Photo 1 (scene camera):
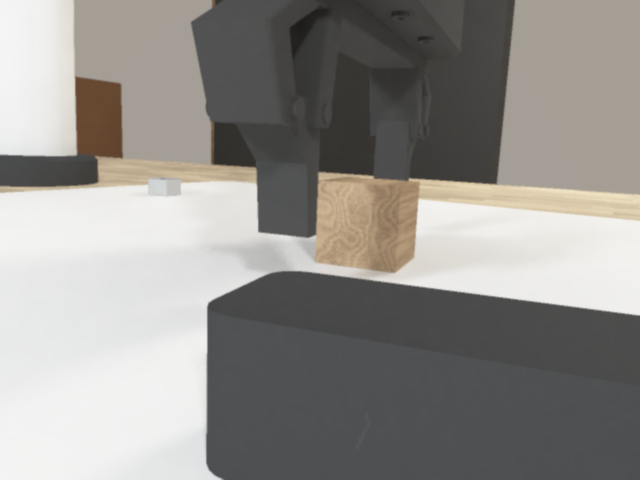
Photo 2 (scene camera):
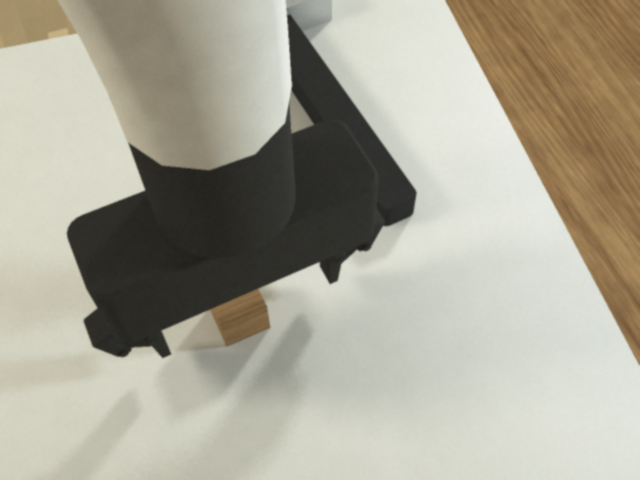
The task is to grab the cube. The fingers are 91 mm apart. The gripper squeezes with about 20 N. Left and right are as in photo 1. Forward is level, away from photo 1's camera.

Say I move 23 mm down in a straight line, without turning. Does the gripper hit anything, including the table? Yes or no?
Yes
